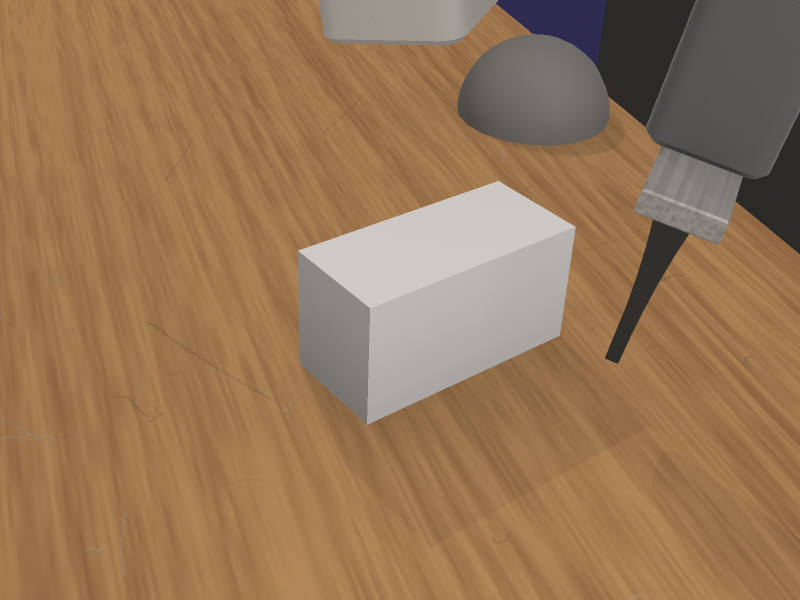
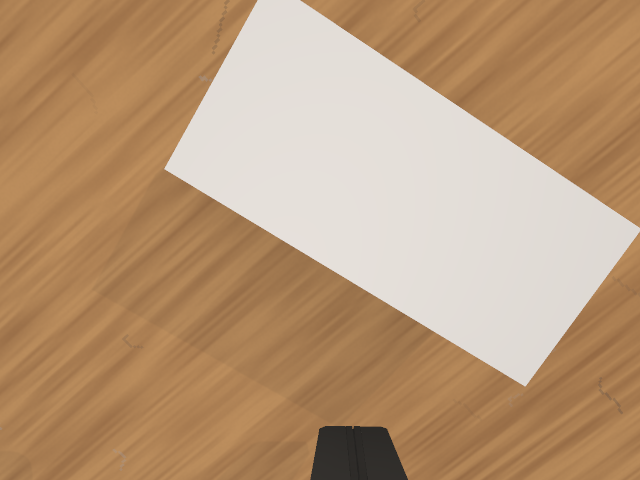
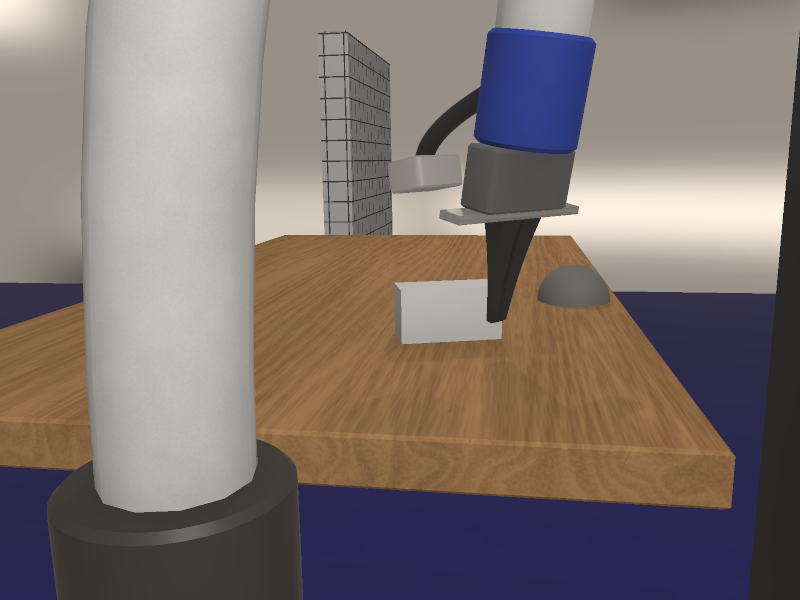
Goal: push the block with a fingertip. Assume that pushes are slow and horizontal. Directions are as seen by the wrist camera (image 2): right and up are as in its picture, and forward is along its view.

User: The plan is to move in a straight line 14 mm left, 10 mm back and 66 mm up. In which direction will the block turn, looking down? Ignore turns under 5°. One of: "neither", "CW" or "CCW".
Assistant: CW

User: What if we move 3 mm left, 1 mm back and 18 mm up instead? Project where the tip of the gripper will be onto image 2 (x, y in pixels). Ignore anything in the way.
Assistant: (339, 358)

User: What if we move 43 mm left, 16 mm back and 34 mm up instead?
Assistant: (147, 300)

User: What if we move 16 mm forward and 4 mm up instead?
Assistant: (347, 391)
